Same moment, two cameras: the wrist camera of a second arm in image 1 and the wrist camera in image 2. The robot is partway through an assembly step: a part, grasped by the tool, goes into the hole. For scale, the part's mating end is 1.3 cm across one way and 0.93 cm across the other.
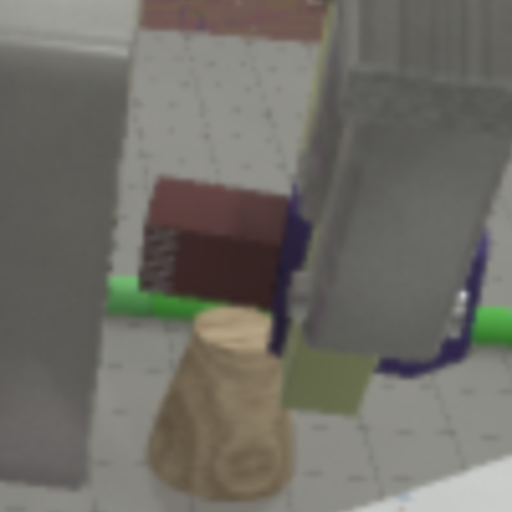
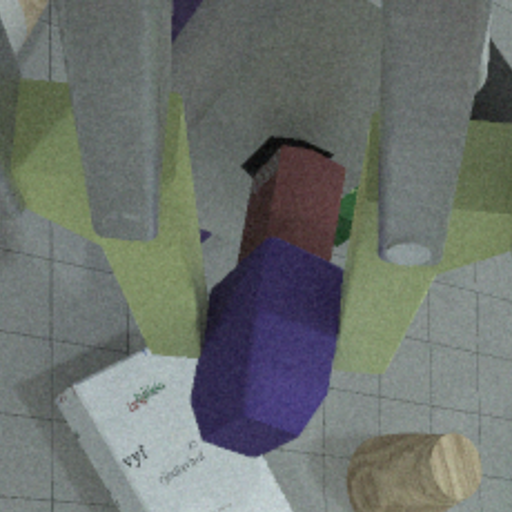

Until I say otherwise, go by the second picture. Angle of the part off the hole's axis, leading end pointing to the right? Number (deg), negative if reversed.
5
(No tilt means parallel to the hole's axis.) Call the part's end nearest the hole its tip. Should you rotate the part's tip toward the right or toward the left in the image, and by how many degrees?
Toward the left, 5°
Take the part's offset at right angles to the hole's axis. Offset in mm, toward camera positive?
4 mm
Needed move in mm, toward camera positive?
-4 mm
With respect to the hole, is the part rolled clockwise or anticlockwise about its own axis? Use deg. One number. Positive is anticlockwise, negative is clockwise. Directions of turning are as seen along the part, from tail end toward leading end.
2
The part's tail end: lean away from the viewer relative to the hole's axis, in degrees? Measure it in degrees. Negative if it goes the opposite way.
-3
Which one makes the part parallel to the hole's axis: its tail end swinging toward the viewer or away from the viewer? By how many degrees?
Away, 3°
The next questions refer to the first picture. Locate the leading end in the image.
(146, 239)
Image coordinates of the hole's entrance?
(111, 267)
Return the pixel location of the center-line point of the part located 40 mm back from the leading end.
(476, 293)
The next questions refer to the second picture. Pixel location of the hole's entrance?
(283, 163)
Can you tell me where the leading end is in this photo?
(295, 174)
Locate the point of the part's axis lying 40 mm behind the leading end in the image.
(248, 437)
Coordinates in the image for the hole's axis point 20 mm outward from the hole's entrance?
(272, 293)
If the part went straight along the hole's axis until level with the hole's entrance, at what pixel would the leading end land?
(297, 149)
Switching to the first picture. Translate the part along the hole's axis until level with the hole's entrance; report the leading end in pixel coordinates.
(114, 236)
